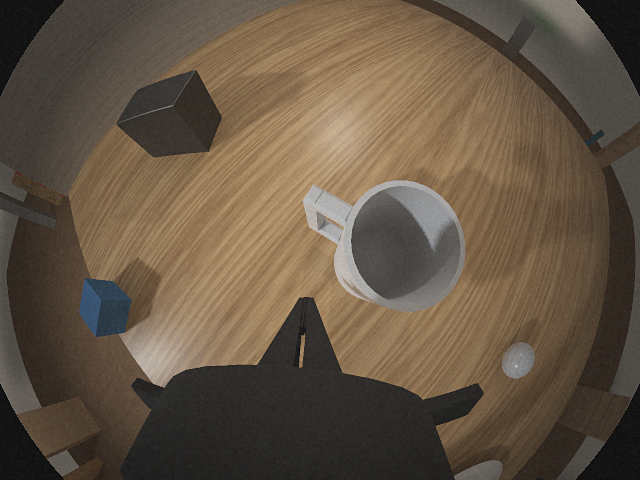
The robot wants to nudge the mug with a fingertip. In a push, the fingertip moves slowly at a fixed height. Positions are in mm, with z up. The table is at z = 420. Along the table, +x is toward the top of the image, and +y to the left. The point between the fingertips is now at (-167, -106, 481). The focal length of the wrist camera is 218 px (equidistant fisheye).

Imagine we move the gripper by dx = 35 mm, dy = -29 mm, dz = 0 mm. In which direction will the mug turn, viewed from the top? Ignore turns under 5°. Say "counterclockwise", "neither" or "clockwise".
clockwise

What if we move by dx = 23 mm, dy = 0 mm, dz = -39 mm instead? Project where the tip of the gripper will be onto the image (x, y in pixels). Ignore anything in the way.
(310, 268)

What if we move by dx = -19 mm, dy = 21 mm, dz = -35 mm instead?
(282, 320)

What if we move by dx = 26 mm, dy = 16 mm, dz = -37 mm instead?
(289, 264)

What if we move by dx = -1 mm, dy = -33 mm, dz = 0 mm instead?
(360, 301)
